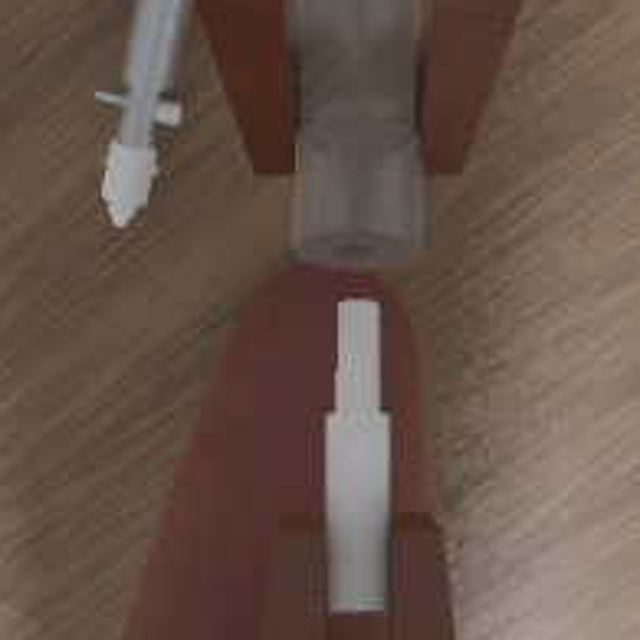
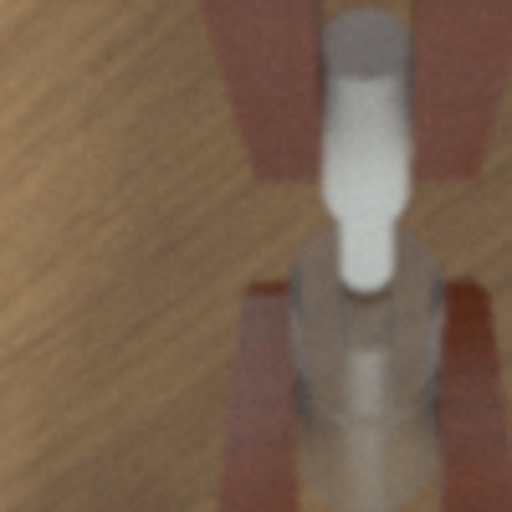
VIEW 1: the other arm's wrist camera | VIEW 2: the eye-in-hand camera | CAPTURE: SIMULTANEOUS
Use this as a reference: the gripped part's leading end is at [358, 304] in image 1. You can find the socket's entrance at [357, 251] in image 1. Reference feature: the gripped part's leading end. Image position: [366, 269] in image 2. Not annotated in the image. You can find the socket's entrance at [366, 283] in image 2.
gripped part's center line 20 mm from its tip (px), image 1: [357, 491]
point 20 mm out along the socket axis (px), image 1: [357, 430]
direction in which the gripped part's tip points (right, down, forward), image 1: [0.00, -0.98, 0.21]
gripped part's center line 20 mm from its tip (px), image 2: [366, 140]
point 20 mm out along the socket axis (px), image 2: [366, 162]
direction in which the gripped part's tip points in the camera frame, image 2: [0.00, 0.38, 0.93]
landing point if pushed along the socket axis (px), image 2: [366, 307]
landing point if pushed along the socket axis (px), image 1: [358, 244]
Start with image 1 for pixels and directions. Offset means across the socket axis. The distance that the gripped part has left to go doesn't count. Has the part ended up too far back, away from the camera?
No
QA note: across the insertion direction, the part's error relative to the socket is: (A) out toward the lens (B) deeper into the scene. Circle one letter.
A
